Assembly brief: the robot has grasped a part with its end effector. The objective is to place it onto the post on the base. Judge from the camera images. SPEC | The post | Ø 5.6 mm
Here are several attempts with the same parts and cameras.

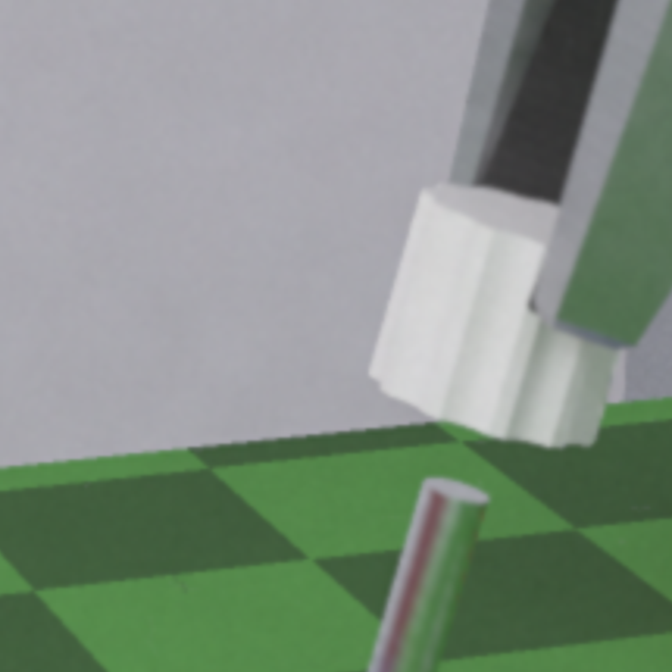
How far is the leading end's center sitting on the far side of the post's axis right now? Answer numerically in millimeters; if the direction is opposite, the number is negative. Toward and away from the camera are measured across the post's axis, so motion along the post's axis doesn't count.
-4

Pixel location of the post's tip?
[456, 490]

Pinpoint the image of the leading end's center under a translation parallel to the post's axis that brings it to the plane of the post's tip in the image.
[453, 501]

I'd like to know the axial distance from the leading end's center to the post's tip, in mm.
9 mm

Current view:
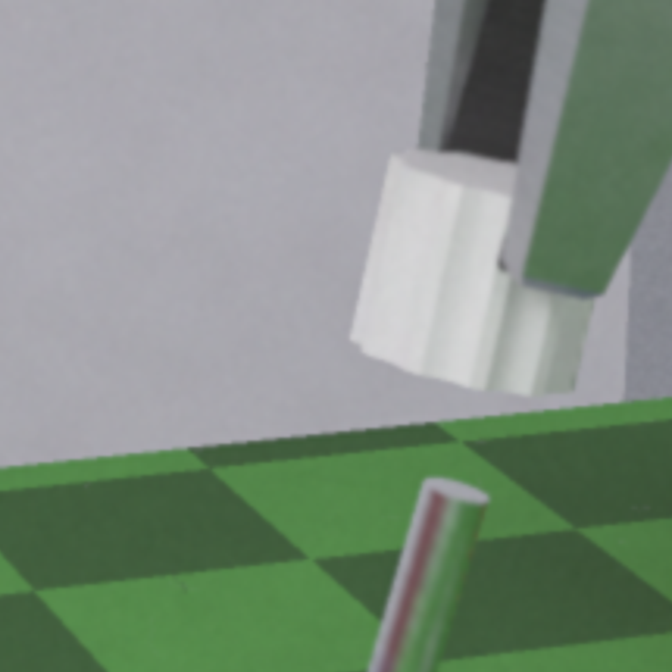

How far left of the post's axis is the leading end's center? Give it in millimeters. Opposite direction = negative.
+3

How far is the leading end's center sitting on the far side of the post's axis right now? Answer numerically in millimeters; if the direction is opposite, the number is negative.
+3

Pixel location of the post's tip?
[456, 490]

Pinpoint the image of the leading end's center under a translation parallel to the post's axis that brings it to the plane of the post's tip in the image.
[430, 472]

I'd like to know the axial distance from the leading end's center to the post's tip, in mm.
10 mm

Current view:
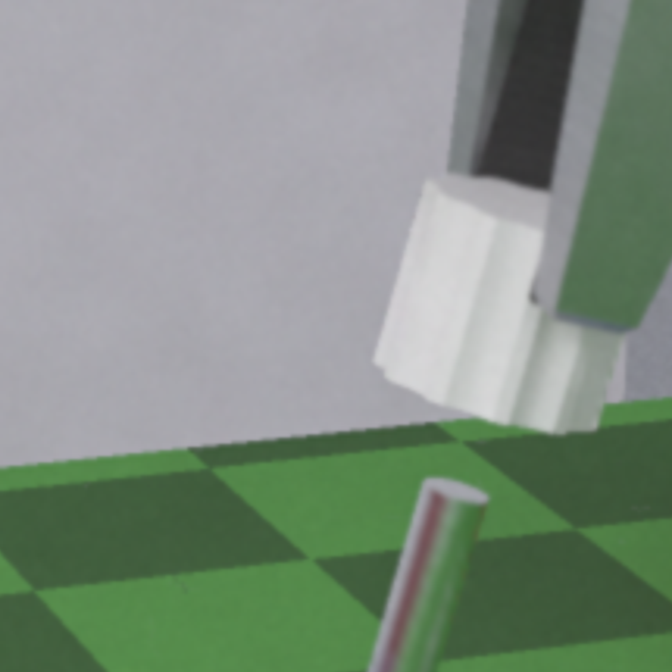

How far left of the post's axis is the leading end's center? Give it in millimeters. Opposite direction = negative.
0

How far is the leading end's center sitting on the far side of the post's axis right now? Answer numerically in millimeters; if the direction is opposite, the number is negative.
0

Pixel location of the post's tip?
[456, 490]

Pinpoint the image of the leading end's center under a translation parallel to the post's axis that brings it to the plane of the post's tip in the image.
[456, 490]

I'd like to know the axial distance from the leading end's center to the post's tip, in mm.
9 mm

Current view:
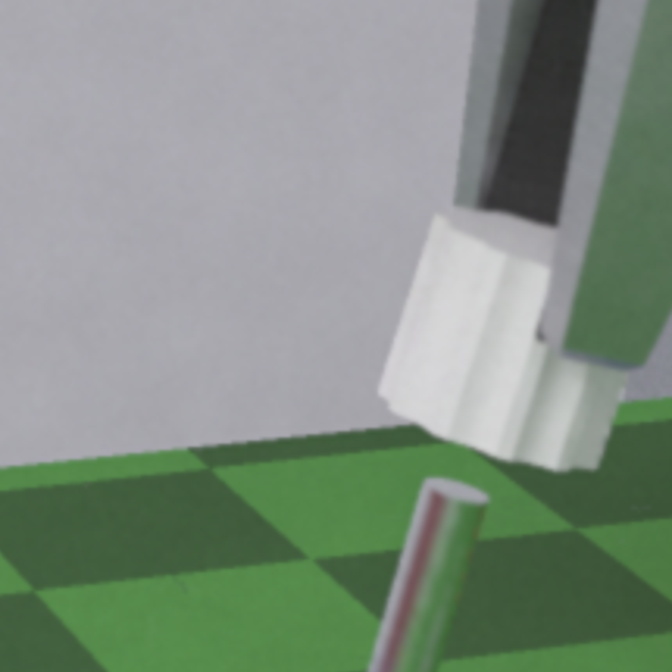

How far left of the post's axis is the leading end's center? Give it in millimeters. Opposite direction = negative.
-1

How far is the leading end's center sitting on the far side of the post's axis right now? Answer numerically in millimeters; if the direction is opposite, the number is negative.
0

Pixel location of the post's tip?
[456, 490]

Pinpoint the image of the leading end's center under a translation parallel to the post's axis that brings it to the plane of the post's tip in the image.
[468, 492]

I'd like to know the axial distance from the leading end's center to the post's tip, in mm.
6 mm

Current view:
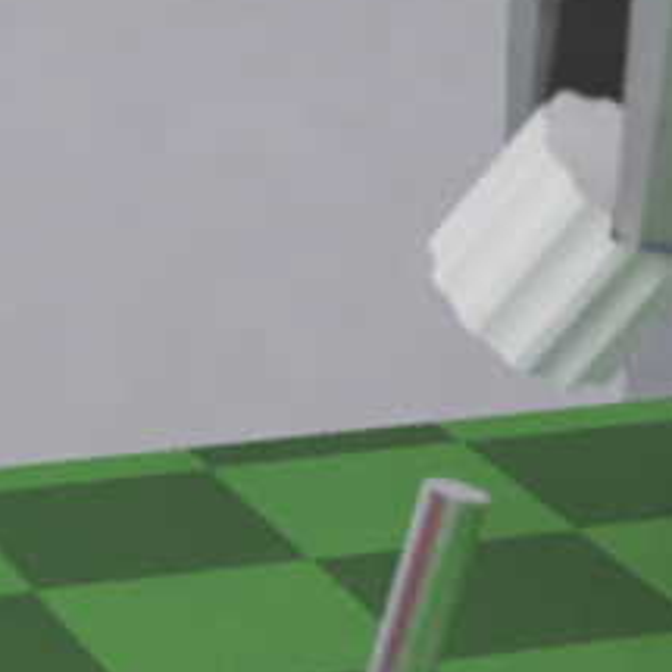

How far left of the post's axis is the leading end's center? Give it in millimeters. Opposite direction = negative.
-1

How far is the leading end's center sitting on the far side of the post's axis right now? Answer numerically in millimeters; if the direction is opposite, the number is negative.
+7

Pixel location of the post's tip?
[456, 490]

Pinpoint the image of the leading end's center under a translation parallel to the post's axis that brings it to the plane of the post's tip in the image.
[472, 474]

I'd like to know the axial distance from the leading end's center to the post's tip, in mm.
15 mm

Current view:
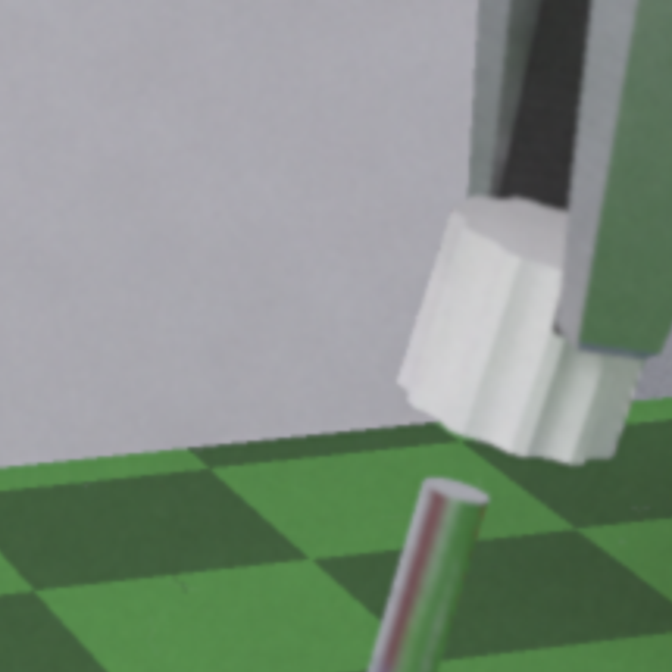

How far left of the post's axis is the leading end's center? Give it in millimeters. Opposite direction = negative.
-2

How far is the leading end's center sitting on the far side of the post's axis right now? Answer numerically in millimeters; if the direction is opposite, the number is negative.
+7

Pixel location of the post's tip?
[456, 490]

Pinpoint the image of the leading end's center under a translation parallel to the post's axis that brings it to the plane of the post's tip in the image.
[487, 479]

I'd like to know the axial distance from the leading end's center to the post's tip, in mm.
6 mm

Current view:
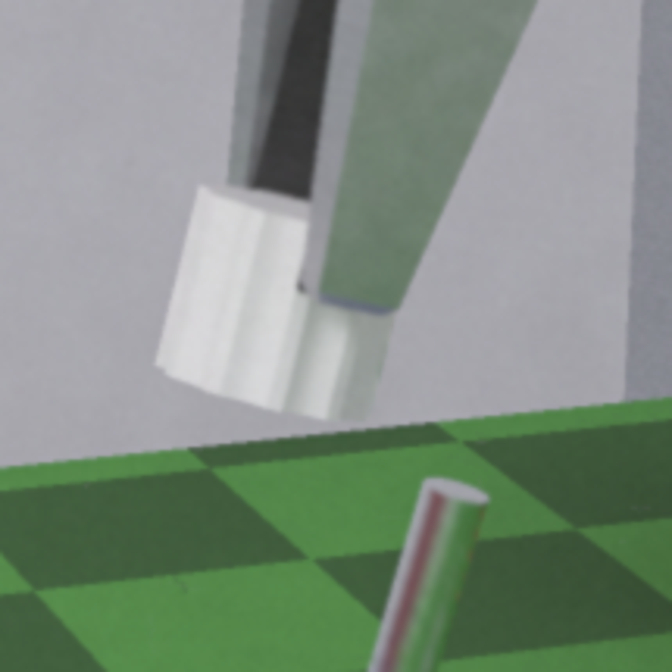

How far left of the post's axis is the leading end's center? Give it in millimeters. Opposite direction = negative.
+18

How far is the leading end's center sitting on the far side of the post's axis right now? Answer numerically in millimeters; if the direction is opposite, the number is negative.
+10

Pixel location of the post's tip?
[456, 490]

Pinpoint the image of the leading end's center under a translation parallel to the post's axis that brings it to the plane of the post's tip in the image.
[260, 403]

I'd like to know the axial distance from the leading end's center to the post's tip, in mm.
1 mm

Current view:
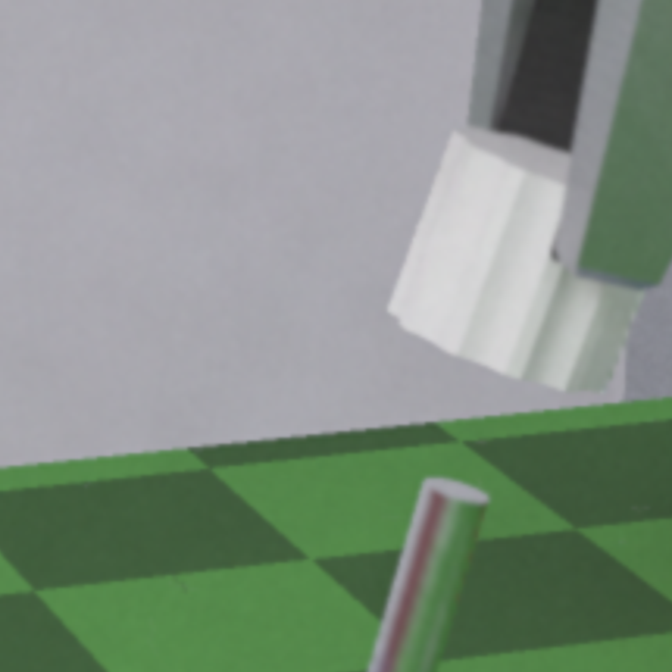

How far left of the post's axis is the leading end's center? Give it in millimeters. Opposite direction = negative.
0

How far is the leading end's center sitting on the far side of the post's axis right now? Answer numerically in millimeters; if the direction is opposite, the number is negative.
0

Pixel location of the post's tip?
[456, 490]

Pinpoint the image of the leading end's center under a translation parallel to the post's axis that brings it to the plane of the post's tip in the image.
[455, 489]

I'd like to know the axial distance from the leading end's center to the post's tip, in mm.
13 mm
